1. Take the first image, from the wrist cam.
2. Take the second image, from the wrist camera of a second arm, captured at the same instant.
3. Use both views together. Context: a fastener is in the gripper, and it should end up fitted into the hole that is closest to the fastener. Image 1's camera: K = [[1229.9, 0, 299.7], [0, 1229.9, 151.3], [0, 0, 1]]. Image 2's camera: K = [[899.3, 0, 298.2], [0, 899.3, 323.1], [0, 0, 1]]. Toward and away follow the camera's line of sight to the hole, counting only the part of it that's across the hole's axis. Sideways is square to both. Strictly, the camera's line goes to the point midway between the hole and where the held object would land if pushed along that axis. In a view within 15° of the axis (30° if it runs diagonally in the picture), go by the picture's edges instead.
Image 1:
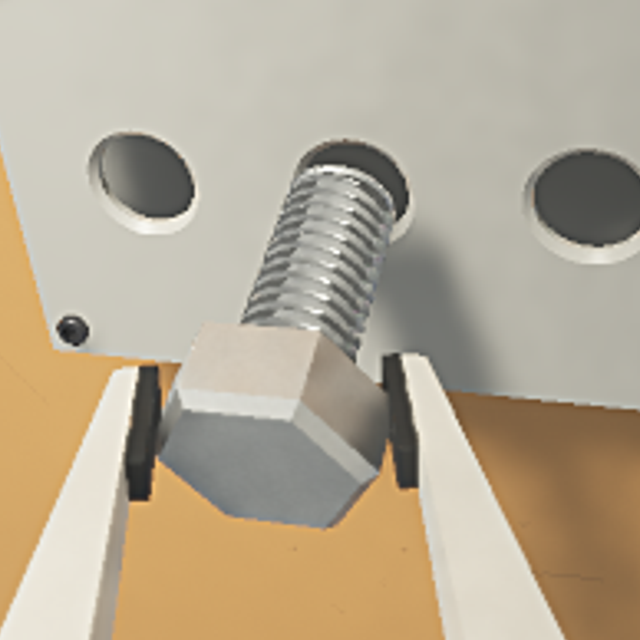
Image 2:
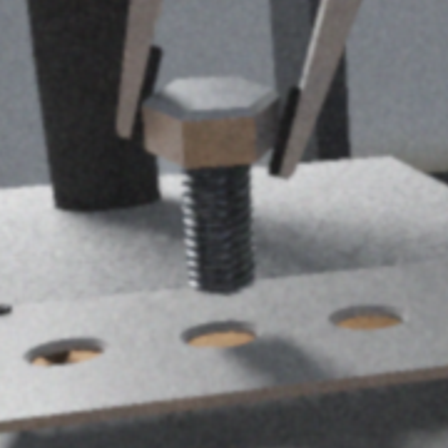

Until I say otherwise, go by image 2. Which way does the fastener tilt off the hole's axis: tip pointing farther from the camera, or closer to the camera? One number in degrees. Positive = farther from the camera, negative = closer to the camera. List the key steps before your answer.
If it were straight, the fastener would be seen about 75° from end-on
It's seen about 62° from end-on
Its back end leans 75 - 62 = 13° closer to the camera, so its tip points farther from the camera
Answer: 13
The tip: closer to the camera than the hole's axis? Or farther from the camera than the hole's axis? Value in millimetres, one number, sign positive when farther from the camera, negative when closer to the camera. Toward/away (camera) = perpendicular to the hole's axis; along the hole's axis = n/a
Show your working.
Image 2: tip at (222,281), hole at (220,333)
Image 1: tip at (342,203), hole at (353,195)
Let g be the gap along the axis, d the offset away from image 2's camera, and s the offset to the right in image 2
s ≈ 1.6 mm
In image 2 it looks 12.1 mm out along the axis: 0.95 g + 0.32 d = 12.1
In image 1 it looks 1.7 mm out along the axis: 0.57 g - 0.74 d - 0.35 s = 1.7
Solving: g = 10.9 mm, d = 5.4 mm
Answer: 5.4
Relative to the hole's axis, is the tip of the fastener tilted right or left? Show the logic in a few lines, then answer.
Tip at (222,281)
30 mm back along its center line: (215,158)
If it were straight, that would be at (210,151)
The difference has a component of 3.8 px right
At about 4.59 px/mm, that's 3.8 / 4.59 = 0.8 mm
Its back end leans asin(0.8 / 30) = 2° that way, so its tip points left
Answer: left
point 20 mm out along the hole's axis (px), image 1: (315,269)
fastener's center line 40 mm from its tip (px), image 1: (266,440)
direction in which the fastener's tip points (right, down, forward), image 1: [0.25, -0.67, 0.70]
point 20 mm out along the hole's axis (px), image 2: (212,248)
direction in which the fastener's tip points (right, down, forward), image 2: [0.01, 0.86, 0.52]
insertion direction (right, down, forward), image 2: [0.06, 0.95, 0.31]
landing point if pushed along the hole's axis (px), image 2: (226,325)
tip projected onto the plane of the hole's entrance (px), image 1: (361,165)
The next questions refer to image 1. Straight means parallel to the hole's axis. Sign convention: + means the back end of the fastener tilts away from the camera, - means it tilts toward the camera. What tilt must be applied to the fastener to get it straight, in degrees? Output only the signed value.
-11
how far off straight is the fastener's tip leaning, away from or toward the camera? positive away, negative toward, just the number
-11°
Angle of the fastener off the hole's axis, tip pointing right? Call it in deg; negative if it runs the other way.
-7
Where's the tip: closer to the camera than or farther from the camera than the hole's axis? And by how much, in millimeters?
closer, 5.6 mm
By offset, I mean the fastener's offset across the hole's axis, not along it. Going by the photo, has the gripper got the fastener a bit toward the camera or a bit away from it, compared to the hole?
A bit toward the camera, 5.6 mm.
